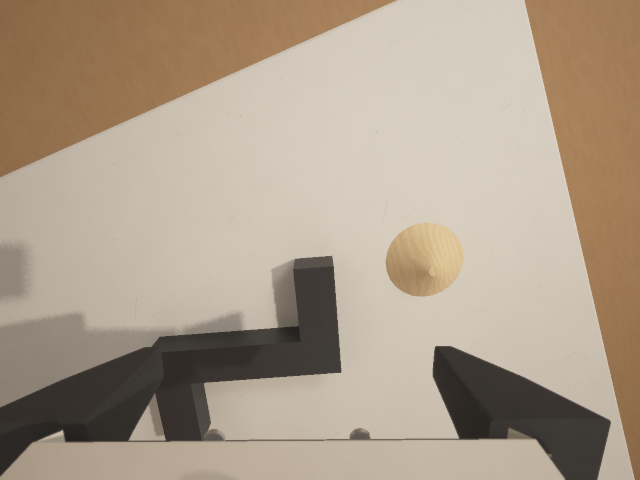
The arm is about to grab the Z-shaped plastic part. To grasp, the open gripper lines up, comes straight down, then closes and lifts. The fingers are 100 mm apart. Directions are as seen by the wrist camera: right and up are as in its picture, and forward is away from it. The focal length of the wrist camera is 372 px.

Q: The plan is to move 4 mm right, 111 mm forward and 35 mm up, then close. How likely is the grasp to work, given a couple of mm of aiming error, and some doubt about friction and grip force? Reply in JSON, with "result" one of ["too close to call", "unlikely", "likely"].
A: {"result": "too close to call"}

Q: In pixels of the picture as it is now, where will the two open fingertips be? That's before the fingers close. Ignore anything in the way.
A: [238, 255] and [388, 254]

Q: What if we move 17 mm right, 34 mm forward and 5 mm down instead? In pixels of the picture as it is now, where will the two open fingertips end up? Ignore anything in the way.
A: [230, 349] and [447, 348]

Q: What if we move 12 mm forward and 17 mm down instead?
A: [175, 393] and [423, 391]
